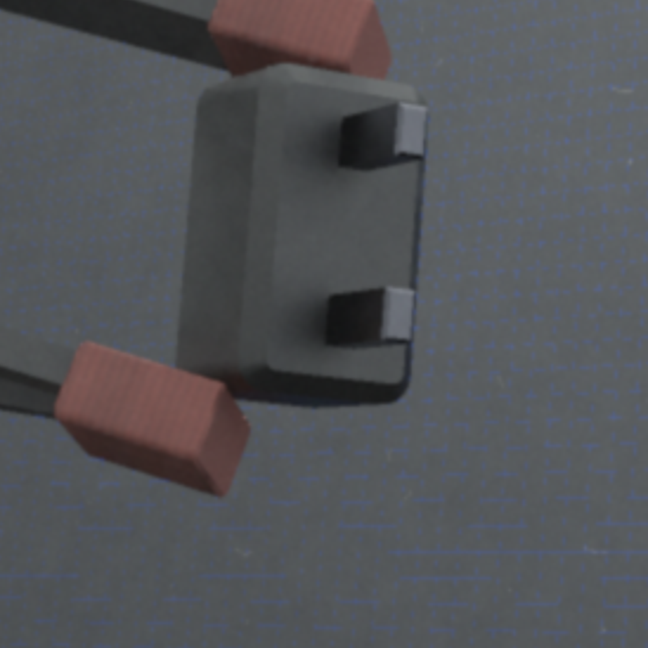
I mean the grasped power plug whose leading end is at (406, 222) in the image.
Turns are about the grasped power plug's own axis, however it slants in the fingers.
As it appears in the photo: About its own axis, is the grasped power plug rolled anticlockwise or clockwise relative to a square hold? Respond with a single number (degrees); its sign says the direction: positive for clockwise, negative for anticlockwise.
-18.3

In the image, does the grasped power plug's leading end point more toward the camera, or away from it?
toward

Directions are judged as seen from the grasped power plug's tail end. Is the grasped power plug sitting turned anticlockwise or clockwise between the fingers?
clockwise
